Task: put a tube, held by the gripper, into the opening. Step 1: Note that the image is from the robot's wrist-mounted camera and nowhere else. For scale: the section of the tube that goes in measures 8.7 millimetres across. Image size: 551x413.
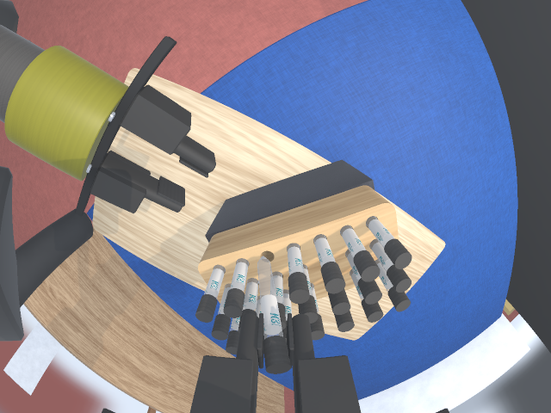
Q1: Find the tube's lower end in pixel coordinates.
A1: (263, 257)
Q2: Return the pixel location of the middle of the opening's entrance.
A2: (267, 256)
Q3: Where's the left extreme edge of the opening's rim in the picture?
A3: (260, 256)
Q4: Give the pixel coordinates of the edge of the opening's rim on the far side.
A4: (266, 262)
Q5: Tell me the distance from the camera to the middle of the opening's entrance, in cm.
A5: 15.7 cm
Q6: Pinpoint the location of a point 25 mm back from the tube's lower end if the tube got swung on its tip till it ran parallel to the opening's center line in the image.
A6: (261, 280)
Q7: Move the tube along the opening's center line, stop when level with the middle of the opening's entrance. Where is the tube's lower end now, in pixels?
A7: (263, 256)
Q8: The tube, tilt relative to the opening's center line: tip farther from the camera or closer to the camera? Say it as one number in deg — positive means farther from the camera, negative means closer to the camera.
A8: 0
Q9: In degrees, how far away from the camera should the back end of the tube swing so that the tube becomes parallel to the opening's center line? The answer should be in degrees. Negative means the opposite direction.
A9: 0
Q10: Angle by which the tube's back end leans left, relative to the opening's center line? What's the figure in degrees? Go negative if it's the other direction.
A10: -7
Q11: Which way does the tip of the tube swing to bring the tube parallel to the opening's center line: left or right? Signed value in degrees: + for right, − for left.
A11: 7
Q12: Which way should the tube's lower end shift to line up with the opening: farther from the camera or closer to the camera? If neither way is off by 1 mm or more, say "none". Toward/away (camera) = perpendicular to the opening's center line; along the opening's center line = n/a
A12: none
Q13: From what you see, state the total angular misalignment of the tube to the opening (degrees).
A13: 7
